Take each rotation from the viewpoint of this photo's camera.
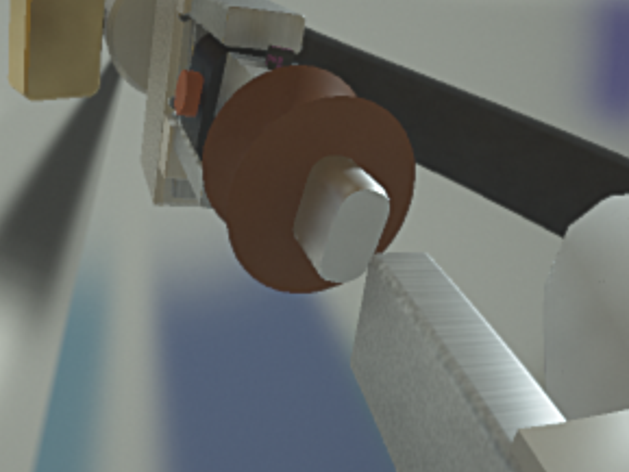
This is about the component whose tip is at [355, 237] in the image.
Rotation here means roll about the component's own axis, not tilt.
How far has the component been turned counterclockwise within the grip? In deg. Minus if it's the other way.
-4
